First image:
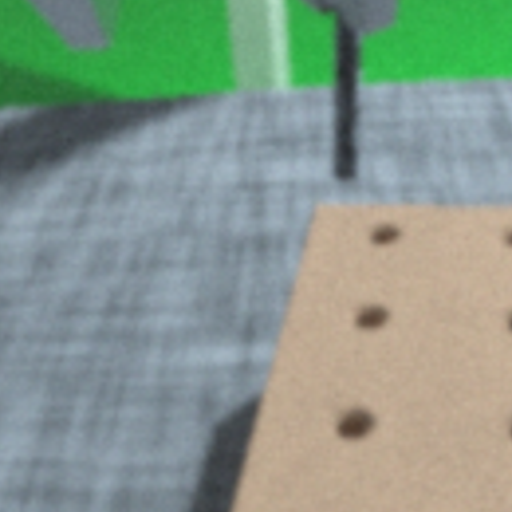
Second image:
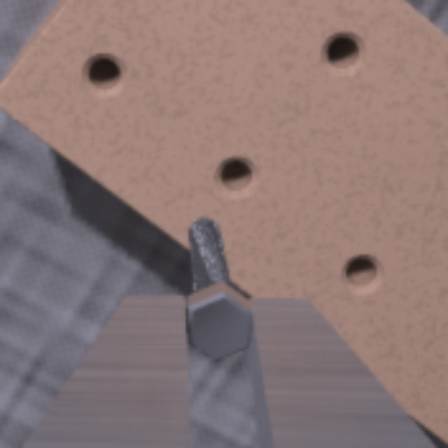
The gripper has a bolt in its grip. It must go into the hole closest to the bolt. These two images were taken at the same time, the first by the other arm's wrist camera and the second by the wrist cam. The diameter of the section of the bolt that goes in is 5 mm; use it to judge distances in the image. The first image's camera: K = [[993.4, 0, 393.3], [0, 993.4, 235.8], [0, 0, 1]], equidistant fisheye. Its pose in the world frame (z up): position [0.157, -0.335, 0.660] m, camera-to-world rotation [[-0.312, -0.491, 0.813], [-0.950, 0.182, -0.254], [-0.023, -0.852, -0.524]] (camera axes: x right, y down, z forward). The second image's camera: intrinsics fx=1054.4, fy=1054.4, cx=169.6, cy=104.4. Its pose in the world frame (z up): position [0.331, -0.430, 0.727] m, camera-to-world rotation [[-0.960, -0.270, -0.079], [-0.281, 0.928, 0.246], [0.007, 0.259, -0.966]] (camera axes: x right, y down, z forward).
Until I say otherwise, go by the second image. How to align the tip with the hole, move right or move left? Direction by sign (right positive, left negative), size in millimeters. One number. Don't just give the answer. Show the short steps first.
Tip at [204, 232], hole at [236, 177]
Gap along the axis ≈ 26.7 mm
Pushed straight in, it lands at [198, 175]
Its miss has a component of 37.5 px left
Scale that way ≈ 5.68 px/mm
Offset = 37.5 / 5.68 = 6.6 mm
=> 6.6
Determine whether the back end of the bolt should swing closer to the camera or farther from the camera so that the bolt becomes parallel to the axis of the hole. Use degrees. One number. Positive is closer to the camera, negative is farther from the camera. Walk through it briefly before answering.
If it were straight, the bolt would be seen about 22° from end-on
It's seen about 18° from end-on
Its back end leans 22 - 18 = 4° closer to the camera, so its tip points farther from the camera
=> -4
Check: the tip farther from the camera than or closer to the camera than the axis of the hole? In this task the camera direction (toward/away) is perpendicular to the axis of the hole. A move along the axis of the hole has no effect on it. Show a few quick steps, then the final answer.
The second image: tip at [204, 232], hole at [236, 177]
The first image: tip at [345, 176], hole at [369, 316]
Let g be the gap along the axis, d the offset away from the second image's camera, and s the offset to the right in the second image
s ≈ -6.6 mm
In the second image it looks 7.1 mm out along the axis: 0.33 g + 0.94 d + 0.05 s = 7.1
In the first image it looks 25.1 mm out along the axis: 0.81 g - 0.39 d - 0.45 s = 25.1
Solving: g = 26.6 mm, d = -1.4 mm
=> closer
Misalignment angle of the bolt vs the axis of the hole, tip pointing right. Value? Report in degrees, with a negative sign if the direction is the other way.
-1
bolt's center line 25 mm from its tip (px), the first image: [347, 42]
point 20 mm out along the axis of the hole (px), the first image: [365, 224]
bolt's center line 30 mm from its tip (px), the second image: [216, 308]
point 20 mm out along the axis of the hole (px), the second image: [245, 219]
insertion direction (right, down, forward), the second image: [-0.01, -0.26, 0.97]
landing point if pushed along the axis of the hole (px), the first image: [352, 299]
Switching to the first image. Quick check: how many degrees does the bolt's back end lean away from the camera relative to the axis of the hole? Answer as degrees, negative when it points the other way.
1
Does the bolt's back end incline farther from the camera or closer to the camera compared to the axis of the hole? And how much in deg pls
farther, 1 degree
